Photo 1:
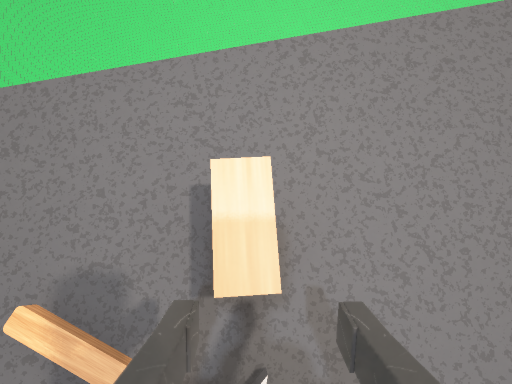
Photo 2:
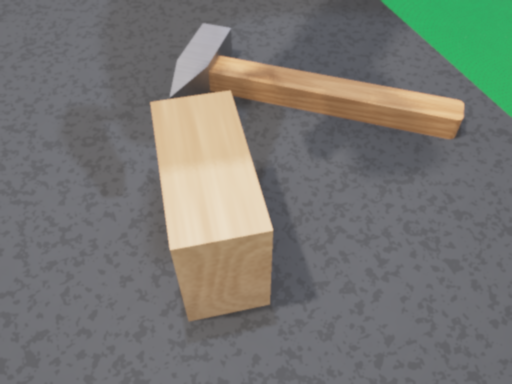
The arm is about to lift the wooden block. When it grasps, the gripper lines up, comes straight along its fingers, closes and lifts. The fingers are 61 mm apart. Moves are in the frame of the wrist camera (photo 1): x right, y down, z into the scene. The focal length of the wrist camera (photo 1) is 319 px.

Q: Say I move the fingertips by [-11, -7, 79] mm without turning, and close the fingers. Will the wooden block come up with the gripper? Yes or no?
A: Yes

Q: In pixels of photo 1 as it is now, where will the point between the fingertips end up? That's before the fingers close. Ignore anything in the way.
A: [248, 265]

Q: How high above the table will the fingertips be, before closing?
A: 51 mm
